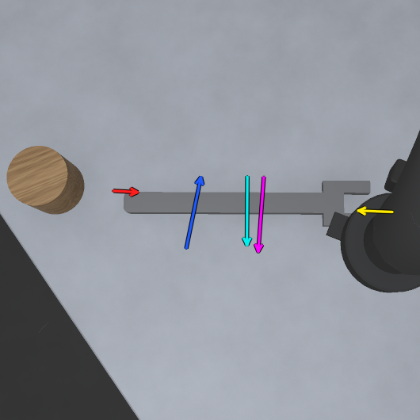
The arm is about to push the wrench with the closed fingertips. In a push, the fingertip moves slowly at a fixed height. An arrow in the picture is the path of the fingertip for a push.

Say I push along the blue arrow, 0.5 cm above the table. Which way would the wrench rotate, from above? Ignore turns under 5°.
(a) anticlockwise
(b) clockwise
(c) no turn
b
